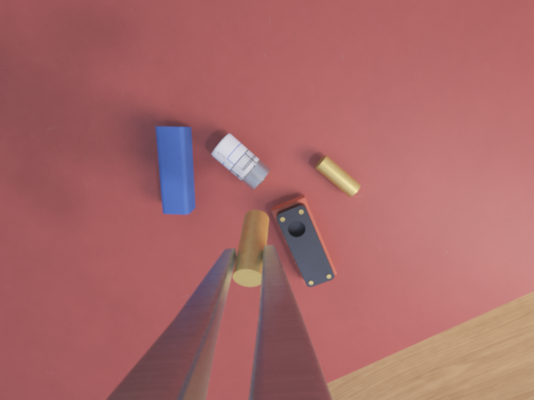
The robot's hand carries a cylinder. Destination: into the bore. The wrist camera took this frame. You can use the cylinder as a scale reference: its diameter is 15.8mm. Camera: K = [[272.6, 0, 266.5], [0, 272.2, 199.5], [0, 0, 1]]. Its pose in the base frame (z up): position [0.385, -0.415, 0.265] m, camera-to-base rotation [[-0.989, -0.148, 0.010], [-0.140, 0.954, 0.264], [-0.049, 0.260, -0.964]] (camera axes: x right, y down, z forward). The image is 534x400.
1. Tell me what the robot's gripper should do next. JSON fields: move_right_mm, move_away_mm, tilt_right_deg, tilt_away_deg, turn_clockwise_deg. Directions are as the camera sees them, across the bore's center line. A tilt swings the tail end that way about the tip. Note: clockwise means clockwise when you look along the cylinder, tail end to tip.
{"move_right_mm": 30.2, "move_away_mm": 37.4, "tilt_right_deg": 2, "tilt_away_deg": -25, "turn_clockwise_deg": 0}

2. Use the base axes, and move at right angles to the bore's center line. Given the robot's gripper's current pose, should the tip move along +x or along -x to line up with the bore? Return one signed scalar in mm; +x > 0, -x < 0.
-35.5

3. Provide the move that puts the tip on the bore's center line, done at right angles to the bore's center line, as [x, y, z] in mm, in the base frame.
[-35.5, 32.4, 0.0]

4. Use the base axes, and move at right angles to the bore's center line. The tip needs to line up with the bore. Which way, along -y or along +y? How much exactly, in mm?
32.4 mm +y

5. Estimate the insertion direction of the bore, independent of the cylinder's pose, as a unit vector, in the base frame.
[0.00, 0.00, -1.00]

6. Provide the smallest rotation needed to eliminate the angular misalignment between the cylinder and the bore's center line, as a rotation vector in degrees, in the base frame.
[25, 2, 0]
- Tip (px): (256, 218)
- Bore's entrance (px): (296, 229)
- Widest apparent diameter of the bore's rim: 18 px
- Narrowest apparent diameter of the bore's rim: 16 px
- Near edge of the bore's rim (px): (296, 220)
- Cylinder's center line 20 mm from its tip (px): (253, 243)
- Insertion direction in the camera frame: [0.05, -0.26, 0.96]
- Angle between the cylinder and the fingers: 23.3 deg
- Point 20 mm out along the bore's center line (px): (297, 237)

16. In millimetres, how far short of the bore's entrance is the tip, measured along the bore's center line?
Unclear from this far: about 74 to 101 mm. A closer look would help.
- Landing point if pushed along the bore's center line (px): (264, 190)
